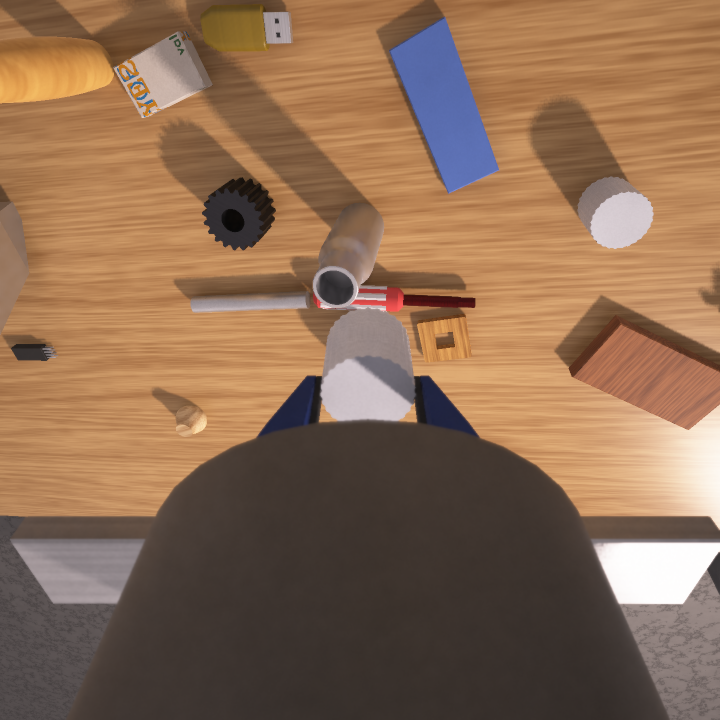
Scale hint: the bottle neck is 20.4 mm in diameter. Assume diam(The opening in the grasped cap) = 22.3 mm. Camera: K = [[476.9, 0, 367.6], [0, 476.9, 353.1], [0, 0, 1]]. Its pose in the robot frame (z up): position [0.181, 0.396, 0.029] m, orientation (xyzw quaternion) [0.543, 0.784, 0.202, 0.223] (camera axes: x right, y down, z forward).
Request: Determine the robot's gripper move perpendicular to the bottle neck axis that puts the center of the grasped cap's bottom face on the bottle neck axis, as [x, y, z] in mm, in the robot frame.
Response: [12.6, -18.4, 0.0]
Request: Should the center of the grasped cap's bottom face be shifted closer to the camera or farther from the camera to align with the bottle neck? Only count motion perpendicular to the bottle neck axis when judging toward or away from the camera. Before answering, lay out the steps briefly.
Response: Leading end at [368, 343], bottle neck at [334, 288]
Gap along the axis ≈ 51.7 mm
Pushed straight on, it lands at [383, 277]
Its miss has a component of 25.4 px closer to the camera
Scale that way ≈ 2.08 px/mm
Offset = 25.4 / 2.08 = 12.2 mm
=> farther
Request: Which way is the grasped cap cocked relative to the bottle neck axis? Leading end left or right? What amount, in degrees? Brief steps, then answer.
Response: Leading end at [368, 343]
20 mm back along its center line: [368, 379]
If it were straight, that would be at [359, 379]
The difference has a component of 8.1 px right
At about 3.31 px/mm, that's 8.1 / 3.31 = 2.4 mm
Its back end leans asin(2.4 / 20) = 7° that way, so its leading end points left
=> 7° left
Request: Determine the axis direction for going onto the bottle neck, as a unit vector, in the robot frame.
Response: [0.00, 0.00, -1.00]
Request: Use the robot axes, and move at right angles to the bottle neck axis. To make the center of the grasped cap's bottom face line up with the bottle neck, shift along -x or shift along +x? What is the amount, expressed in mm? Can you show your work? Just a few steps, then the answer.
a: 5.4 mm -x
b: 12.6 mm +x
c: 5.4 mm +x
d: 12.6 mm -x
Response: Move right ≈ -18.6 mm, along [-0.02, 1.00, 0.00]
Move farther from the camera ≈ 12.2 mm, along [1.00, 0.02, 0.00]
x: -18.6 × -0.02 + 12.2 × 1.0 = 12.6 mm
=> b
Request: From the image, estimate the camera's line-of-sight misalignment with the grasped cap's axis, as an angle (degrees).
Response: 33
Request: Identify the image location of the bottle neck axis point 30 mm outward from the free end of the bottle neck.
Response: [320, 322]
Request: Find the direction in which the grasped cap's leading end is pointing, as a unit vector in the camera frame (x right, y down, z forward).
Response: [0.00, -0.56, 0.83]
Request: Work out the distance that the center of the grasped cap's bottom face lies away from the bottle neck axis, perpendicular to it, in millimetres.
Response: 22.3
